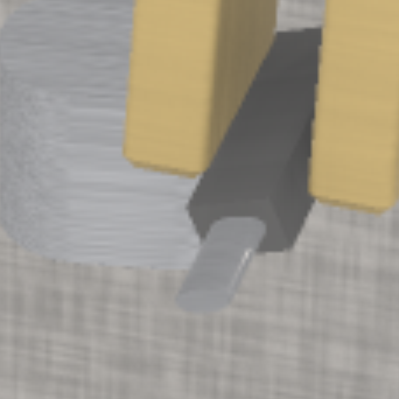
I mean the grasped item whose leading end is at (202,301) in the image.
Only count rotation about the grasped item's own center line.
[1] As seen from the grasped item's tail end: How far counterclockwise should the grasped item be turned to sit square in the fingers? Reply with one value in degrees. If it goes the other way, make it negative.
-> +21
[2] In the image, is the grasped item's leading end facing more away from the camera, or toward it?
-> toward
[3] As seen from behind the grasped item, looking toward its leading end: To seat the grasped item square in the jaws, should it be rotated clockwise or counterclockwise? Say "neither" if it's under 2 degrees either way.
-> counterclockwise
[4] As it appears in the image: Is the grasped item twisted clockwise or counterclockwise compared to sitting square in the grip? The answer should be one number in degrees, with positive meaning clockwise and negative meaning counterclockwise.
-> -21
